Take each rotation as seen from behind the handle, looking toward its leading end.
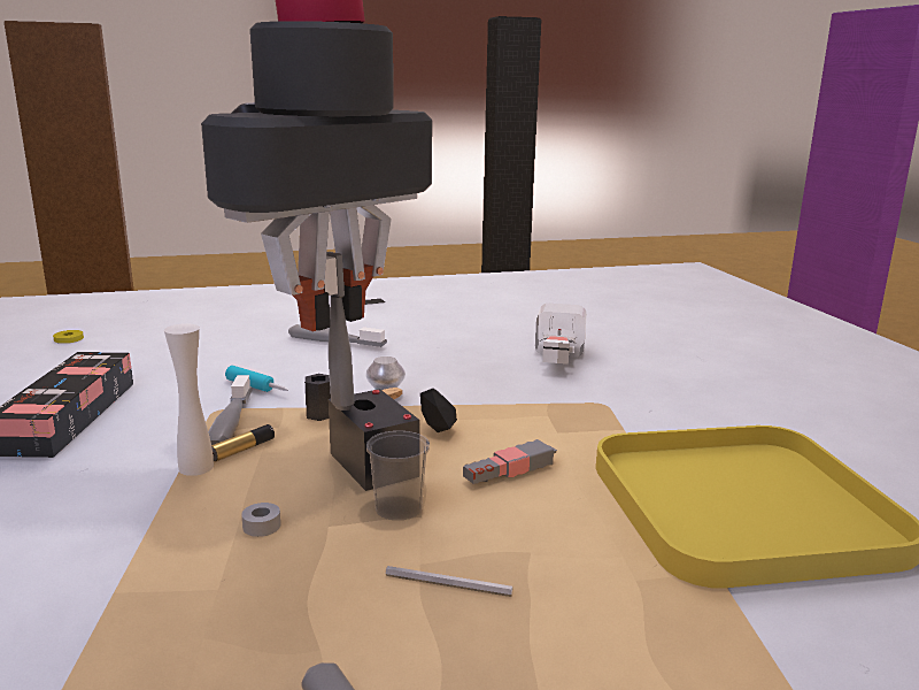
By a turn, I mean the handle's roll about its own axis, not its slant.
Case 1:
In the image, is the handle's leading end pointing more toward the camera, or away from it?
Away
